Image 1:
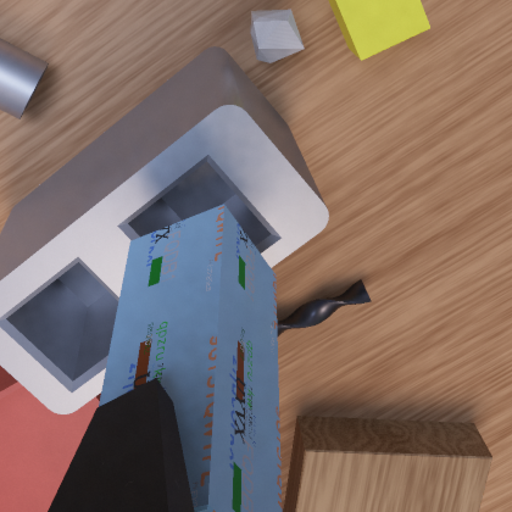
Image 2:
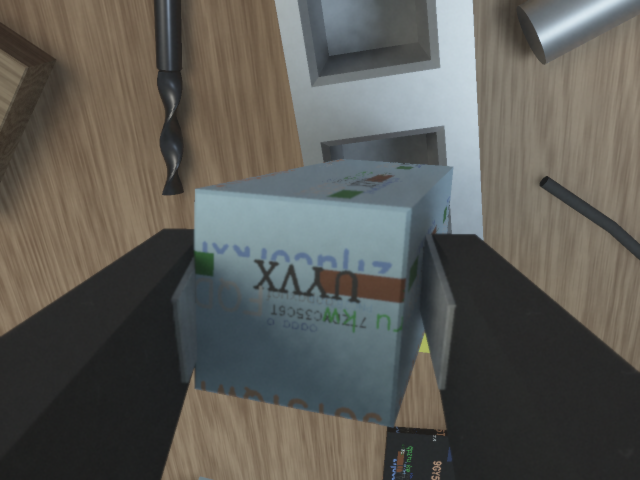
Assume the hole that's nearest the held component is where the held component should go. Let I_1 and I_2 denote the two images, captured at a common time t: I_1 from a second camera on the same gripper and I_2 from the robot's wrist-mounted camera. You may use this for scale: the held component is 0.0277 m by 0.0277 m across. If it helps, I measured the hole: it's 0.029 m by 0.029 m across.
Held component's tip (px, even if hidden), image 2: (392, 217)
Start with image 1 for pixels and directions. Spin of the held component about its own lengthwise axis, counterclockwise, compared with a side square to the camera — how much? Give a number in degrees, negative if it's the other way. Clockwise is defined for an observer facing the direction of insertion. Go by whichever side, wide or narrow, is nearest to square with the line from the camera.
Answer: 33
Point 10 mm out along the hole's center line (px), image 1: (201, 248)
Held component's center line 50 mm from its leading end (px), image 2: (343, 261)
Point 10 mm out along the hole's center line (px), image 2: (389, 205)
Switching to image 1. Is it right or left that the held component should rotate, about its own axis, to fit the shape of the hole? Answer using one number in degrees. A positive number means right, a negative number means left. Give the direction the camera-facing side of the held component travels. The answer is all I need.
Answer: -9
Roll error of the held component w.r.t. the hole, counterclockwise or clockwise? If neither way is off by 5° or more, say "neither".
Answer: Clockwise
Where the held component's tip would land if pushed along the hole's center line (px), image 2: (390, 194)
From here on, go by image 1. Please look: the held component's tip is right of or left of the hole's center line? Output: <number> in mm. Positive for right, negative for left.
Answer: 0.5
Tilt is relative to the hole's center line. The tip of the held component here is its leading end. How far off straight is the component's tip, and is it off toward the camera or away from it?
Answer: 17°, toward the camera
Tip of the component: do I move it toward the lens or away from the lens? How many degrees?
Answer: Away from the lens, 17°
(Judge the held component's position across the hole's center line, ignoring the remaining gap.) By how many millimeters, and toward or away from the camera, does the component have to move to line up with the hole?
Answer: 0.9 mm away from the camera.
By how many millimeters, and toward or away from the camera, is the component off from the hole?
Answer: 0.9 mm toward the camera.
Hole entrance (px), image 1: (200, 231)
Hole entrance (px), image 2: (388, 191)
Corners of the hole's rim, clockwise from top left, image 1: (127, 226), (207, 164), (272, 237), (193, 295)
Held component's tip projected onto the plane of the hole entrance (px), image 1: (201, 229)
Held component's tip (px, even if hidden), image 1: (203, 256)
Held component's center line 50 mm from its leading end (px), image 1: (190, 428)
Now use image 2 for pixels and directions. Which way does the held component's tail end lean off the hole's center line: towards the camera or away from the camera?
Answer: Towards
